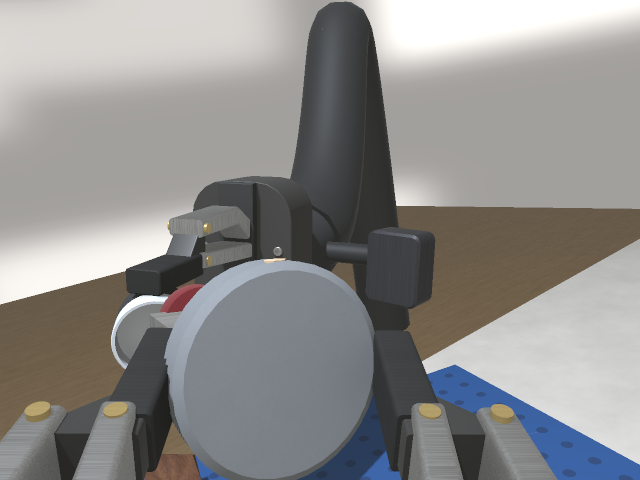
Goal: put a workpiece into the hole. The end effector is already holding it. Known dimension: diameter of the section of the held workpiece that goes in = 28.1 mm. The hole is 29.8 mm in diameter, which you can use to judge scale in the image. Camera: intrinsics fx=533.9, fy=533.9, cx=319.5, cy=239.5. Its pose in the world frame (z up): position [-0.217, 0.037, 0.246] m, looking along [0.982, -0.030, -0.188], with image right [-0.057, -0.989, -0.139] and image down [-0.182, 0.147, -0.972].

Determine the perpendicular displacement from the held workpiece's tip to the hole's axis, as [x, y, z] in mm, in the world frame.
[-2.9, 15.8, -7.0]

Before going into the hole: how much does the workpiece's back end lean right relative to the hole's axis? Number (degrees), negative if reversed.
13

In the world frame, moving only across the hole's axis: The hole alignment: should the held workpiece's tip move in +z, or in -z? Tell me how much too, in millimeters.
-z, 7.0 mm

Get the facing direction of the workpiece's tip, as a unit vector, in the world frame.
[0.90, 0.44, -0.08]

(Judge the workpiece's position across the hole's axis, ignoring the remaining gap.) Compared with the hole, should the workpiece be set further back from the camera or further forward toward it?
Further back

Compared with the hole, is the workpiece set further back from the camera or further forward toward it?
Further forward

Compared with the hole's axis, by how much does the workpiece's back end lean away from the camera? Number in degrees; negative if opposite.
-10

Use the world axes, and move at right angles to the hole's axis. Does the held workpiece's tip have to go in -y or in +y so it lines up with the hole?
+y

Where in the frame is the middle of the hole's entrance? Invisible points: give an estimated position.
(155, 340)

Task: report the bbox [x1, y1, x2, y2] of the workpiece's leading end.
[158, 285, 227, 355]

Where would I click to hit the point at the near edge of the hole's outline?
(154, 303)

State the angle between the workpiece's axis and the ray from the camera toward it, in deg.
18°

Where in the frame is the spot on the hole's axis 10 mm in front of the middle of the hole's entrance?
(154, 350)

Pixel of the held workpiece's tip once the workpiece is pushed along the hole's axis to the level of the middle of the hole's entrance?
(193, 314)

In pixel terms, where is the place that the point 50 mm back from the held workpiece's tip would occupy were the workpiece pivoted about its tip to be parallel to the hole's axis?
(200, 376)
